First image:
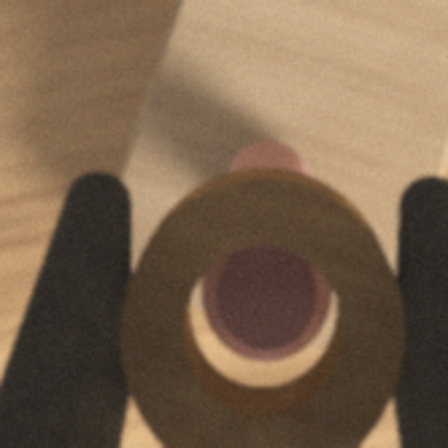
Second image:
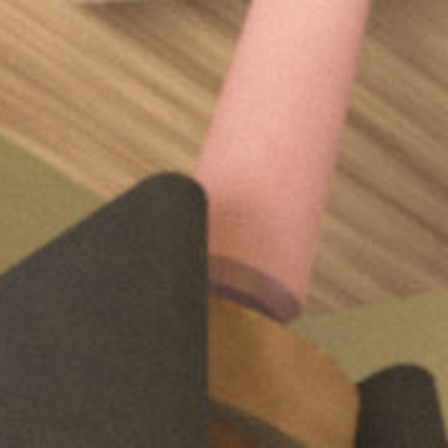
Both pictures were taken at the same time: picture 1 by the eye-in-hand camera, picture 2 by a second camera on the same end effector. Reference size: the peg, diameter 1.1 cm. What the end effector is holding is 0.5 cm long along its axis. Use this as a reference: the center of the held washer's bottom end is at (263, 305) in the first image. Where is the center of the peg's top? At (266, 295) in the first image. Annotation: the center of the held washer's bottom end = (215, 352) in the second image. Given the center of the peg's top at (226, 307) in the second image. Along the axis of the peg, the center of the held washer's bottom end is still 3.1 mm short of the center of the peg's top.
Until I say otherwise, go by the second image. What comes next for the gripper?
It's lined up and straight, so slide it straight on.
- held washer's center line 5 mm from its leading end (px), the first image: (263, 327)
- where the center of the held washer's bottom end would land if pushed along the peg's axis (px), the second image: (227, 308)
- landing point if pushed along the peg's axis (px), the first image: (263, 294)
